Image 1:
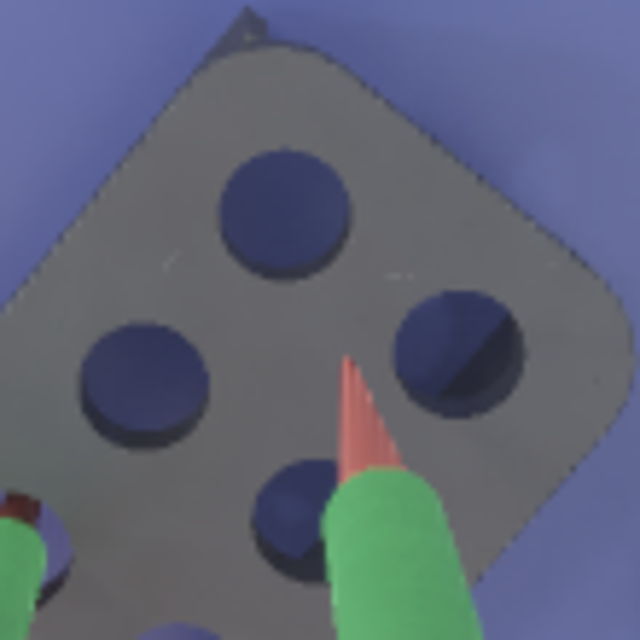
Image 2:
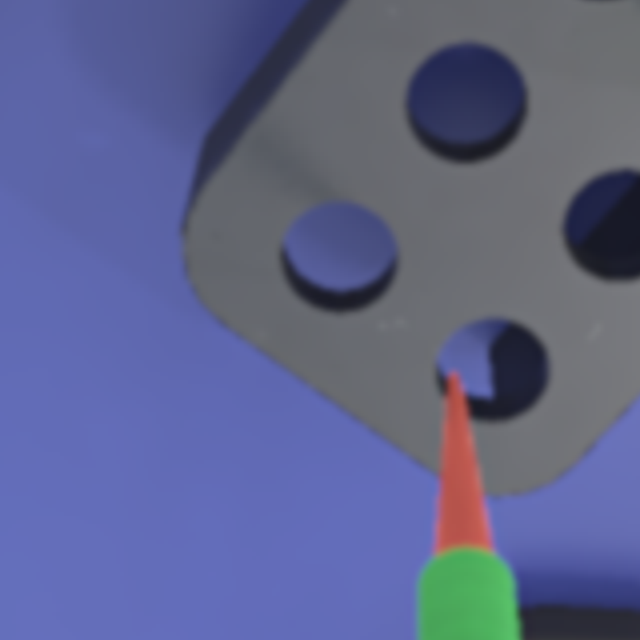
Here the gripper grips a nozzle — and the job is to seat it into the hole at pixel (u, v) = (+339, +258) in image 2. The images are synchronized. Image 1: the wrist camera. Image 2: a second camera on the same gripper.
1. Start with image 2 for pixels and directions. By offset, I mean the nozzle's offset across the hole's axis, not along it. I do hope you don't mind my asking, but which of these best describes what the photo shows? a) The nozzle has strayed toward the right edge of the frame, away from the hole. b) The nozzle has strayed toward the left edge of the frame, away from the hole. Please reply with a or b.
a
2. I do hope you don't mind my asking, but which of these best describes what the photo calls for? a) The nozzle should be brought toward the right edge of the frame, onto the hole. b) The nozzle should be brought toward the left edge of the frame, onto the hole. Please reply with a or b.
b
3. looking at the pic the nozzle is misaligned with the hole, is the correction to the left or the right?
to the left
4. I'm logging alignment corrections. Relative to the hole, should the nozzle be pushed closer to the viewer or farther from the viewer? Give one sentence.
It should be pushed closer to the viewer.
